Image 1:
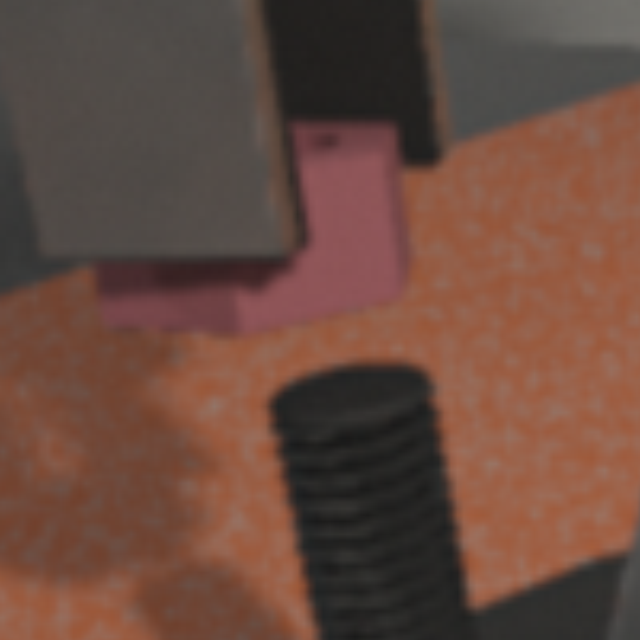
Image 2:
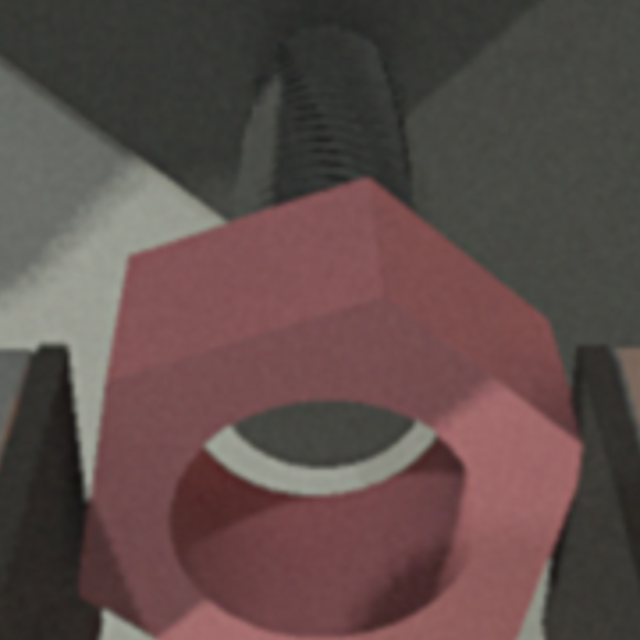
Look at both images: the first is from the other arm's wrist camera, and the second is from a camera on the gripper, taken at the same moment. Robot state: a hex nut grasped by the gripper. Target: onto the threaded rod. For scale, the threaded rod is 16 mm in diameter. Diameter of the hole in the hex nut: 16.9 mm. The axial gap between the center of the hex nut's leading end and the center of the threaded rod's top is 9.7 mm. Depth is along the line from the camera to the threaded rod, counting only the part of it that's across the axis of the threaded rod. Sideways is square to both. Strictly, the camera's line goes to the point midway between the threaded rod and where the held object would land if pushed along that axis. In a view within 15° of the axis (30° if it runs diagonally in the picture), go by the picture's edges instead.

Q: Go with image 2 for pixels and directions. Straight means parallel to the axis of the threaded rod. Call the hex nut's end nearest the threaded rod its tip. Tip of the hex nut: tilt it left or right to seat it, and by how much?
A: Right by 2°

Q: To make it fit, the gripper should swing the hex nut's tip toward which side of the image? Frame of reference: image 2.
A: Right

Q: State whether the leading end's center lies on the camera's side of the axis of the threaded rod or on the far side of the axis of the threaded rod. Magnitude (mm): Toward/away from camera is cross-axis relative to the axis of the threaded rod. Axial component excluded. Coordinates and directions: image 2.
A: camera's side, 6 mm
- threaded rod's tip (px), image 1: (350, 387)
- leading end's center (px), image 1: (268, 292)
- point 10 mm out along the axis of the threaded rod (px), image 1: (331, 288)
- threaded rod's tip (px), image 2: (321, 385)
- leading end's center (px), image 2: (318, 387)
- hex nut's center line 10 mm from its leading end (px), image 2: (323, 486)
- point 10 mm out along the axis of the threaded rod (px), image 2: (319, 471)
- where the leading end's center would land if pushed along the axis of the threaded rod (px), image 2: (320, 309)
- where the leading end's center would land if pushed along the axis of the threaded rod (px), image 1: (288, 388)

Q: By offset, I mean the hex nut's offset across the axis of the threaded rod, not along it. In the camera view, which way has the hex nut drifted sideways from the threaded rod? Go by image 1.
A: To the left

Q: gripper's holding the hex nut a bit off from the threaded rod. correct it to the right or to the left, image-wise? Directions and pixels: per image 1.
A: to the right
